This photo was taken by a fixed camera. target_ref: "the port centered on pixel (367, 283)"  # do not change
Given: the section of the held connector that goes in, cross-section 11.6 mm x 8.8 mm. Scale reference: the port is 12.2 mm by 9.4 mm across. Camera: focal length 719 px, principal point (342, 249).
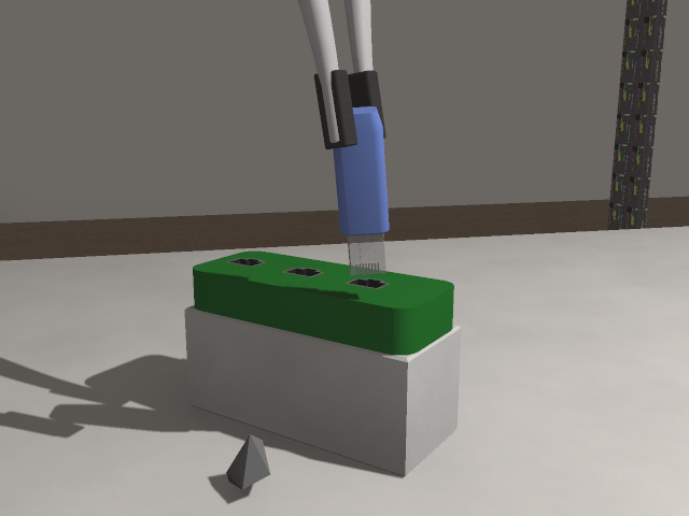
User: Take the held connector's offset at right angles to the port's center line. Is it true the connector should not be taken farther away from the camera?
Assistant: No
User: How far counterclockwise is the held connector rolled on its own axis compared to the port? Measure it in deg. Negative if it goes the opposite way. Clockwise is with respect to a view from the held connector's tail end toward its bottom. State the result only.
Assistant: 31
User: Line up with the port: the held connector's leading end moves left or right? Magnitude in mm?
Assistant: 0.4 mm left
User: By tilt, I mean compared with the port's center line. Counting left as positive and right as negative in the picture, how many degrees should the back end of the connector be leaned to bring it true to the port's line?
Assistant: -5°
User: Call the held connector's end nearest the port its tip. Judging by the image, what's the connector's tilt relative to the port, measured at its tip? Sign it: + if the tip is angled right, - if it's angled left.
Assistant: 5°
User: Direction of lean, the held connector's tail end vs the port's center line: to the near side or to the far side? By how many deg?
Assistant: 9 degrees to the near side
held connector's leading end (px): (368, 270)
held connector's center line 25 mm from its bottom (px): (362, 199)
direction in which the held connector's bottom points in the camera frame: [0.08, 0.93, 0.37]
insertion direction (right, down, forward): [0.00, 0.98, 0.22]
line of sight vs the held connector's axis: 67 degrees
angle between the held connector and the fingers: 13 degrees
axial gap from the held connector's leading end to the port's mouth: 9.9 mm
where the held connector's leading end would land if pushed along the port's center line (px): (368, 299)
